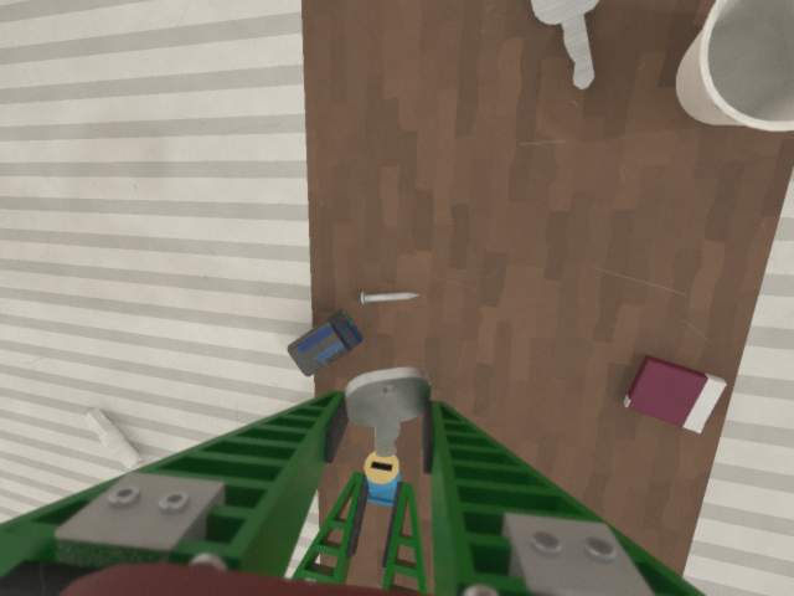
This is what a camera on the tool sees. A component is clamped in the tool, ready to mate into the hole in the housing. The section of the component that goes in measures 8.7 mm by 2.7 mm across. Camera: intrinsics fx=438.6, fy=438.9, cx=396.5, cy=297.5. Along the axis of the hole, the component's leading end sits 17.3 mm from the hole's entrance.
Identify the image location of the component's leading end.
[386, 453]
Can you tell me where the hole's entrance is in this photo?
[381, 466]
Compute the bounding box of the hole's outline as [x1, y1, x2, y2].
[370, 461, 393, 471]
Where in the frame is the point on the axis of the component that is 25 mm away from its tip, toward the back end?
[387, 422]
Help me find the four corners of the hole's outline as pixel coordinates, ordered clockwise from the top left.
[372, 461], [393, 464], [391, 471], [370, 467]
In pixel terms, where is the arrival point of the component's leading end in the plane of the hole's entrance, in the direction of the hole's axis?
[389, 472]
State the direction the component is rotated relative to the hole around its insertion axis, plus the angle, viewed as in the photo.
counterclockwise, 22°
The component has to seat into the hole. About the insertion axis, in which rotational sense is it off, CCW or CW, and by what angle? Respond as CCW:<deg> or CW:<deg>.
CCW:22
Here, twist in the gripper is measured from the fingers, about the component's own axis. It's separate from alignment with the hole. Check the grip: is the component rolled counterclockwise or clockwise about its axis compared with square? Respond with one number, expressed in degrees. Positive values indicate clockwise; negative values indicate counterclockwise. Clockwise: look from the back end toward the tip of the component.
-16
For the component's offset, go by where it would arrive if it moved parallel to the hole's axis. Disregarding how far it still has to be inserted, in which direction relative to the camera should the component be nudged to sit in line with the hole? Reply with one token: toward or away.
away
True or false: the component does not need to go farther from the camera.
False
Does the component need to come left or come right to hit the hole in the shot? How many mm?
Left, 3 mm
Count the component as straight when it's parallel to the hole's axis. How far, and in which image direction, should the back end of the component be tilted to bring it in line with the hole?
5° to the left
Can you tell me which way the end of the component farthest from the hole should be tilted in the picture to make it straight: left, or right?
Left
